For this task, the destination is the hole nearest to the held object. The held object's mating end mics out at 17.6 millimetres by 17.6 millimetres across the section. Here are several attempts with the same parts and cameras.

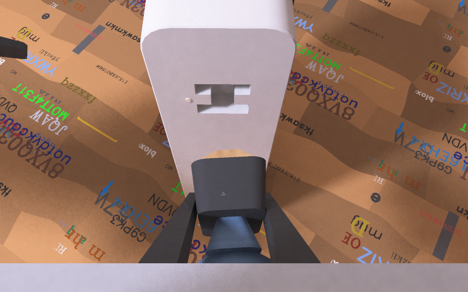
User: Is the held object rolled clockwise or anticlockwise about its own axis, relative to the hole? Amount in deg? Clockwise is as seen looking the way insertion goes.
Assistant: 0 degrees

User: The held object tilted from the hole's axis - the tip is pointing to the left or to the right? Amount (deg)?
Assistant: 3 degrees left

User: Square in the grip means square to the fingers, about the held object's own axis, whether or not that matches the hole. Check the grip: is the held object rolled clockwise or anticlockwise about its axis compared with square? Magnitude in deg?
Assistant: 0 degrees
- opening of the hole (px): [222, 99]
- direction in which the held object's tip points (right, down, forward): [-0.06, -0.89, 0.45]

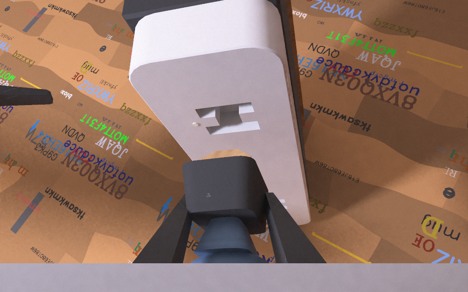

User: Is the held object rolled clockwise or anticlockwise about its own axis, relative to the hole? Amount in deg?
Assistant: 0 degrees

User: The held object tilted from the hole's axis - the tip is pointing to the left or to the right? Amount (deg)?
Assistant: 1 degree left

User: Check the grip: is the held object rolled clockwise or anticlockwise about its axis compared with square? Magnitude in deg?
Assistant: 13 degrees anticlockwise
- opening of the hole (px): [229, 119]
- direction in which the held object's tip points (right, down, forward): [-0.01, -0.90, 0.44]

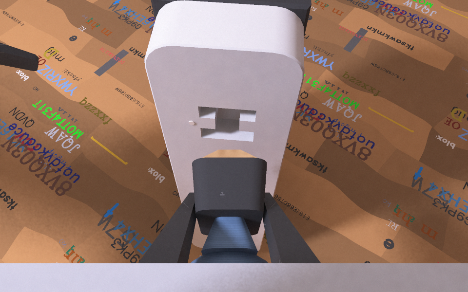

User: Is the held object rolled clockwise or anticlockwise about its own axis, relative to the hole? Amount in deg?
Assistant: 0 degrees

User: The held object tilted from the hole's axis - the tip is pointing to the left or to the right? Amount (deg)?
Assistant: 5 degrees left

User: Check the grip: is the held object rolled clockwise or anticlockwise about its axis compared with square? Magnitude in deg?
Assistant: 0 degrees
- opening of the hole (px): [227, 125]
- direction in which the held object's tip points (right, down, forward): [0.00, -0.89, 0.45]

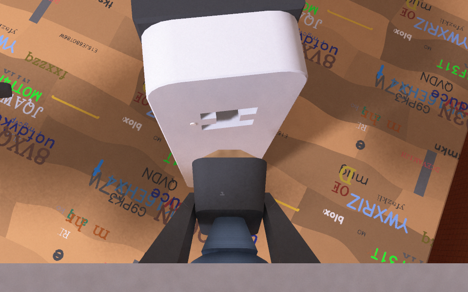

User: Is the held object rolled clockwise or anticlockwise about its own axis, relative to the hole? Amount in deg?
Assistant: 2 degrees anticlockwise

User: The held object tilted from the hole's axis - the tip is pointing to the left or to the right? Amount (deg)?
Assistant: 7 degrees right

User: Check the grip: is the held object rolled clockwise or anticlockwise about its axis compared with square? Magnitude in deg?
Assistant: 0 degrees
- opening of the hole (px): [228, 119]
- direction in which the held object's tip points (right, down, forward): [0.00, -0.89, 0.45]

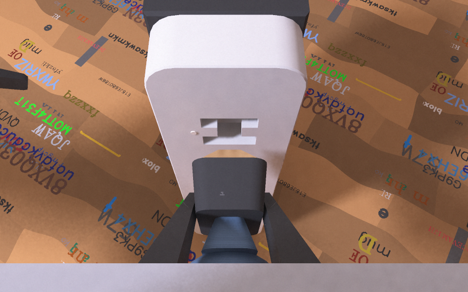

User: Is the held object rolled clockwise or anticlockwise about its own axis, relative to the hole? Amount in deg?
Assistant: 0 degrees

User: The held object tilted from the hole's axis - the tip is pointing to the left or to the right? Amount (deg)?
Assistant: 0 degrees

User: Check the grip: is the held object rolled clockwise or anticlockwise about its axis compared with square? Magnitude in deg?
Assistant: 0 degrees
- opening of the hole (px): [229, 132]
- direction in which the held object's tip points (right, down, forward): [0.00, -0.89, 0.45]

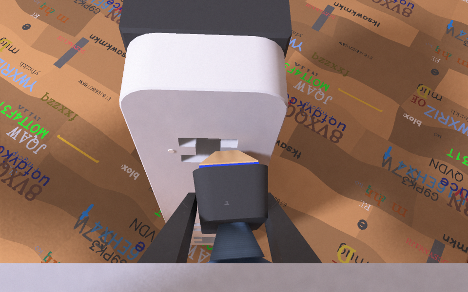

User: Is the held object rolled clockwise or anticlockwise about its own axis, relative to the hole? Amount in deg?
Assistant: 0 degrees

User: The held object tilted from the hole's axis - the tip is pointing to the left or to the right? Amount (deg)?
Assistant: 5 degrees left

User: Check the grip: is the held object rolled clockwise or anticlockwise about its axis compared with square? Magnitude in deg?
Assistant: 3 degrees clockwise
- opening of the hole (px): [208, 151]
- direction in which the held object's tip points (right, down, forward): [-0.08, -0.94, 0.34]

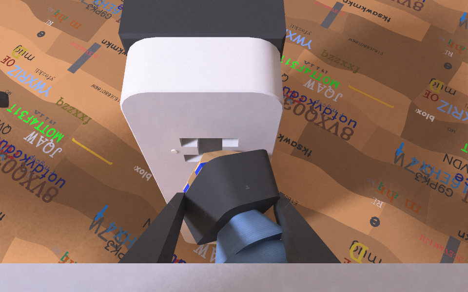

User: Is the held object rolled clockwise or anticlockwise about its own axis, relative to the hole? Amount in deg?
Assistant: 23 degrees clockwise

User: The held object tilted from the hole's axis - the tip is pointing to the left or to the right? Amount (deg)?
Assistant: 22 degrees left

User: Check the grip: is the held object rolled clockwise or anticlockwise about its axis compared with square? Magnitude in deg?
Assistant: 24 degrees clockwise
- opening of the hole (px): [210, 150]
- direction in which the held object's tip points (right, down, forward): [-0.37, -0.83, 0.41]

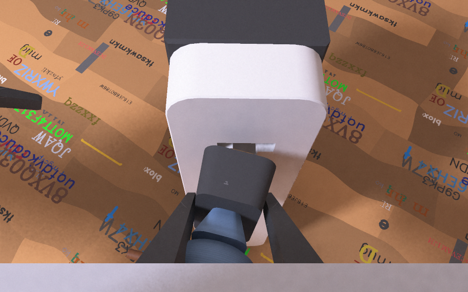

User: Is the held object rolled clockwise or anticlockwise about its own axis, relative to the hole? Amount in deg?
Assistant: 4 degrees clockwise

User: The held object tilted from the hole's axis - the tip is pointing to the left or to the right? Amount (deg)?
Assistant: 13 degrees right

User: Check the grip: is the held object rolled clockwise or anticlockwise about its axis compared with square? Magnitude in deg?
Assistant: 6 degrees clockwise
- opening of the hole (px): [244, 155]
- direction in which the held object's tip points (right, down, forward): [0.23, -0.81, 0.54]
